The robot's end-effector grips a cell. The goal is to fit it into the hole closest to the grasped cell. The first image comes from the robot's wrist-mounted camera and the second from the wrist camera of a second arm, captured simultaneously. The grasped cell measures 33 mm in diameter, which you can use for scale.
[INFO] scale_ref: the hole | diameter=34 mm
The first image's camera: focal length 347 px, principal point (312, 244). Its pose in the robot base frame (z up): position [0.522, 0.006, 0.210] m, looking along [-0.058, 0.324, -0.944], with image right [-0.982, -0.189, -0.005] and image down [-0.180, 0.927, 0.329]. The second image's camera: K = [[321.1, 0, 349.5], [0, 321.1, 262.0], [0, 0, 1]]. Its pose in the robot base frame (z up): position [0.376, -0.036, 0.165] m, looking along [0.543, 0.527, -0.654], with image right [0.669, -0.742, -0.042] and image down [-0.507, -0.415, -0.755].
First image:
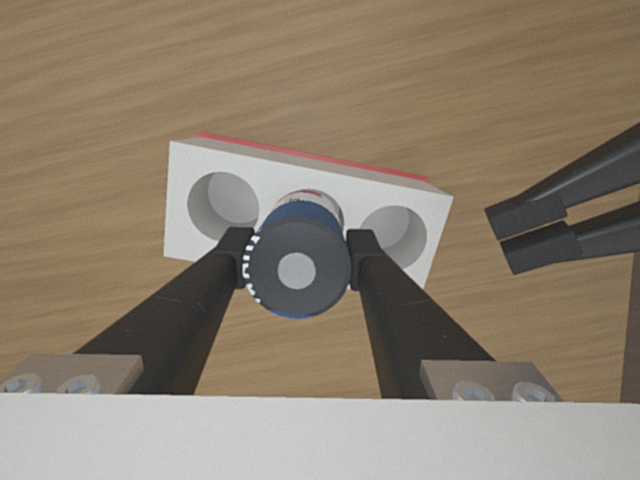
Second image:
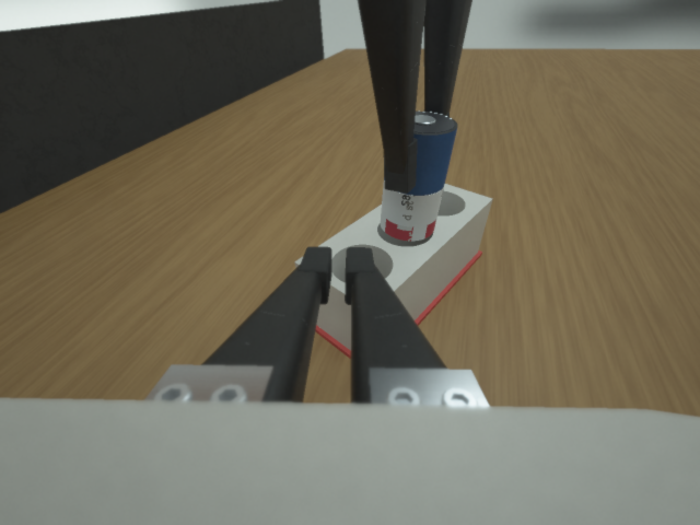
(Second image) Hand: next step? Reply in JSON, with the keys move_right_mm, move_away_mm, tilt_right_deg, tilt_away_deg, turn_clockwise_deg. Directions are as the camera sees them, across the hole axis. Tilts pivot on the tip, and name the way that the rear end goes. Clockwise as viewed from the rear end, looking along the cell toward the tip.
{"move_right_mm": -0.9, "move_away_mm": -2.0, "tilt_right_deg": -3, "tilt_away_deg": 1, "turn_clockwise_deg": 0}
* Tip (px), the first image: (304, 225)
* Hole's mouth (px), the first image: (308, 224)
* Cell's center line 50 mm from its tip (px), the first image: (298, 258)
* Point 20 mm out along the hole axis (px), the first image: (308, 237)
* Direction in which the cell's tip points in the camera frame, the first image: [0.01, -0.28, 0.96]
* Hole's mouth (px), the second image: (405, 229)
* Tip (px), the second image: (407, 224)
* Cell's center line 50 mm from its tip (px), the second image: (419, 144)
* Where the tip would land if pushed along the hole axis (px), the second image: (406, 227)
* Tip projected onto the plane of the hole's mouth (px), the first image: (304, 223)
